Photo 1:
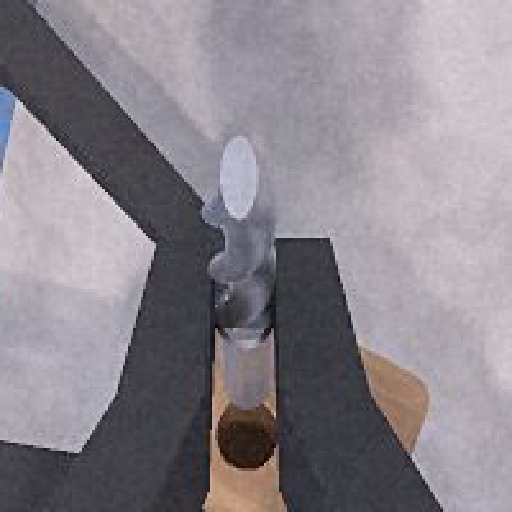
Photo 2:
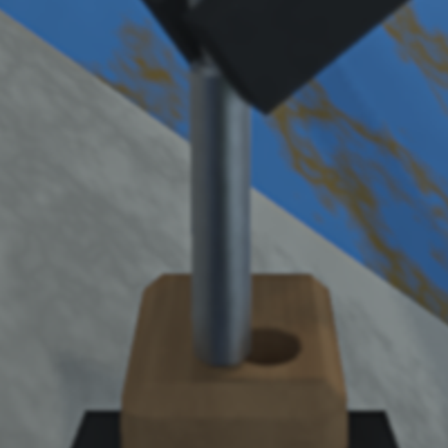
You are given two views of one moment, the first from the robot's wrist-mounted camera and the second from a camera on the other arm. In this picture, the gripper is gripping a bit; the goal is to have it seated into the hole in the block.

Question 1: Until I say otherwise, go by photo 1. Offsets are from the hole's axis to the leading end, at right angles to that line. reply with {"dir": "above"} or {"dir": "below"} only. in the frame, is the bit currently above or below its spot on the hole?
{"dir": "above"}

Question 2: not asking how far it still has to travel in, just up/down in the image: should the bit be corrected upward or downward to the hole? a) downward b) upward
a

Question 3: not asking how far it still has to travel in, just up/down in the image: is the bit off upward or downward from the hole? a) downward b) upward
b
